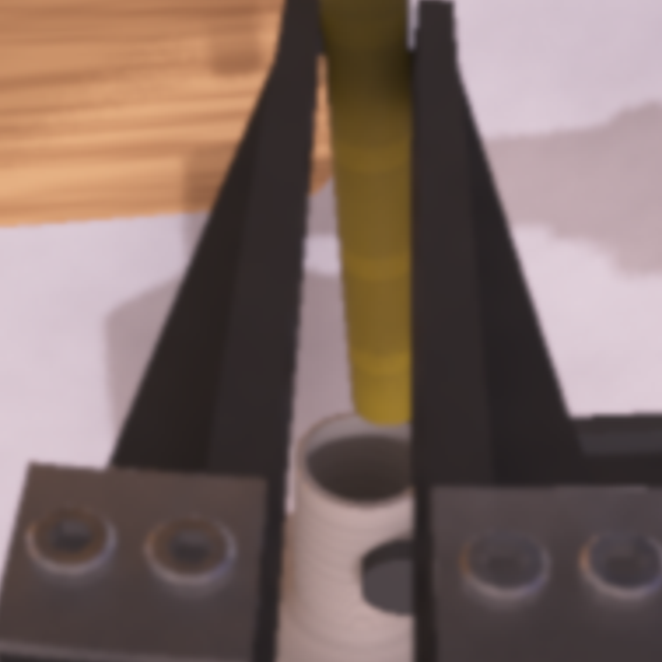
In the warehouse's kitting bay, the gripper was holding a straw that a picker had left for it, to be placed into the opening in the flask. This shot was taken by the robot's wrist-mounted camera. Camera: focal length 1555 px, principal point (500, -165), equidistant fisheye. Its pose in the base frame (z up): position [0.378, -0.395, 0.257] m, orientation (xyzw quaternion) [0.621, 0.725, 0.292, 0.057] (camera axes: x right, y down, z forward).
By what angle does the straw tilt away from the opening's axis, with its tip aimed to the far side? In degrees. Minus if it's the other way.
4
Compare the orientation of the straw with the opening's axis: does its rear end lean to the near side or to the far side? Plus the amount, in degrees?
near side, 4°
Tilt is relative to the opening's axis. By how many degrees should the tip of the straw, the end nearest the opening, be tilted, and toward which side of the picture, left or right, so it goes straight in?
4° to the left
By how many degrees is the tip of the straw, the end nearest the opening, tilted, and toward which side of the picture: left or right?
4° to the right
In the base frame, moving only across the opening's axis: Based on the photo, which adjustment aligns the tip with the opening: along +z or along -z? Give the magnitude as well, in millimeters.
-z, 8.7 mm
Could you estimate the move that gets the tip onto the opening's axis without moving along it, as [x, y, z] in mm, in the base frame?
[0.7, -0.7, -8.7]
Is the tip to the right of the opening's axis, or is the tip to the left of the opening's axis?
right
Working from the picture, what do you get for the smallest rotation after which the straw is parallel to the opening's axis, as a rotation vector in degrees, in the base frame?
[1, -3, -5]
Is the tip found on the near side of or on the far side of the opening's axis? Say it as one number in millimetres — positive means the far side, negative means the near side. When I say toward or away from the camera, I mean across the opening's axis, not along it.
-8.2
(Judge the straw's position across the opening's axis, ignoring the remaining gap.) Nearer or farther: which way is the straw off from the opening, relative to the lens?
Nearer
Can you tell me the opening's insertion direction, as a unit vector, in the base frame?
[0.99, 0.12, 0.08]
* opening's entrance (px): (364, 458)
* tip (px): (387, 398)
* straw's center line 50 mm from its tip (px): (371, 128)
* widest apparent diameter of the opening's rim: 118 px
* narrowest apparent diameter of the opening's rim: 85 px
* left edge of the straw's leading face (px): (351, 397)
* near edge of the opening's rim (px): (361, 502)
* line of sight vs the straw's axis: 40°
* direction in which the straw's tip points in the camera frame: [-0.01, 0.87, 0.49]
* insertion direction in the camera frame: [-0.08, 0.90, 0.42]
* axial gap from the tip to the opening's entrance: 22.3 mm
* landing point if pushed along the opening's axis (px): (382, 499)
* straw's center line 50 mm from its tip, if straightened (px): (404, 109)
